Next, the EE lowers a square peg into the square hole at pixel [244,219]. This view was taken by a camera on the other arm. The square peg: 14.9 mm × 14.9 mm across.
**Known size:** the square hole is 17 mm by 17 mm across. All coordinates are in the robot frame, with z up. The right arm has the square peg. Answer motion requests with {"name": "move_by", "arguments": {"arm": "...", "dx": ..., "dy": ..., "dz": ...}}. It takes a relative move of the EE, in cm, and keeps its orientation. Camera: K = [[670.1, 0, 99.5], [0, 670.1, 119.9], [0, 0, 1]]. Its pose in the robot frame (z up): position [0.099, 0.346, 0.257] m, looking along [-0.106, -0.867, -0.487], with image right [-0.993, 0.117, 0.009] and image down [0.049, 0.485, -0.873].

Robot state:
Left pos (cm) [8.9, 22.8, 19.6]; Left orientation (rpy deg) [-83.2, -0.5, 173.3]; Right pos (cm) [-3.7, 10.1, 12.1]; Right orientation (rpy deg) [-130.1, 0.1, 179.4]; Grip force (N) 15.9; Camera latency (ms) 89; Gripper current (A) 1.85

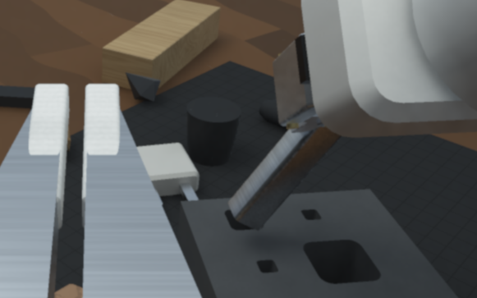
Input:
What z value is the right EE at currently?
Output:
12.1

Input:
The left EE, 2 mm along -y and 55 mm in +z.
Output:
{"name": "move_by", "arguments": {"arm": "left", "dx": 0.0, "dy": -0.2, "dz": 5.5}}

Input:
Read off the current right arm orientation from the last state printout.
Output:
[-130.1, 0.1, 179.4]
